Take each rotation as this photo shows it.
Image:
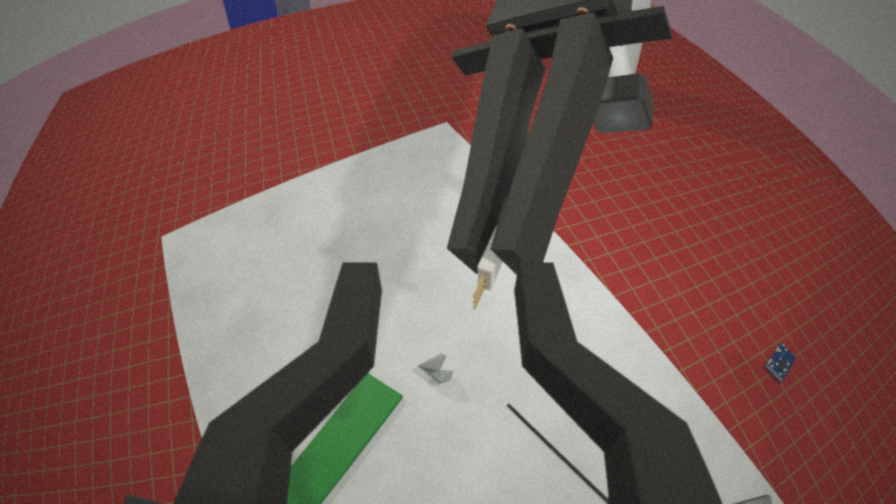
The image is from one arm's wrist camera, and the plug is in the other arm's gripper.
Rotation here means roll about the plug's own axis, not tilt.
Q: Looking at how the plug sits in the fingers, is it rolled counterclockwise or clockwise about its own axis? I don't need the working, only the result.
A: clockwise
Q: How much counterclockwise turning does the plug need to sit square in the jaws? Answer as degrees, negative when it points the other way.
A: 27
